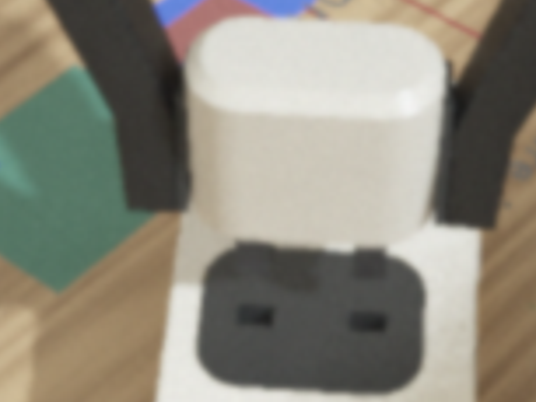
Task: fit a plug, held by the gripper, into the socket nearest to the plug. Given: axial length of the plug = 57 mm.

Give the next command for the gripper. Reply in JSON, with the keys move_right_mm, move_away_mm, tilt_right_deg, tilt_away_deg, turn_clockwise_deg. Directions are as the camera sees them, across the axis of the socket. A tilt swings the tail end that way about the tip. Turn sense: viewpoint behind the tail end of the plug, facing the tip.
{"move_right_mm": 0.2, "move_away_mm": -0.3, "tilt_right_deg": 0, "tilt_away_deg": 0, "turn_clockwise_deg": 0}
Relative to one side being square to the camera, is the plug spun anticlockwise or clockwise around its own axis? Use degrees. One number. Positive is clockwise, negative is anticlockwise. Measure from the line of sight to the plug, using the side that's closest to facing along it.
3
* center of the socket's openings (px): (311, 318)
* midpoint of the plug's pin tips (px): (311, 269)
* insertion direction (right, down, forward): [0.01, 0.62, 0.78]
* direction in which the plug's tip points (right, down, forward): [0.01, 0.62, 0.79]
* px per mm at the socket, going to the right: 5.1
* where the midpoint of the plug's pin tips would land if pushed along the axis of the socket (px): (310, 317)
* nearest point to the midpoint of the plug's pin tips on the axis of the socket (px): (312, 270)
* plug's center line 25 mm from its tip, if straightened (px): (313, 182)
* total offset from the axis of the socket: 0.3 mm
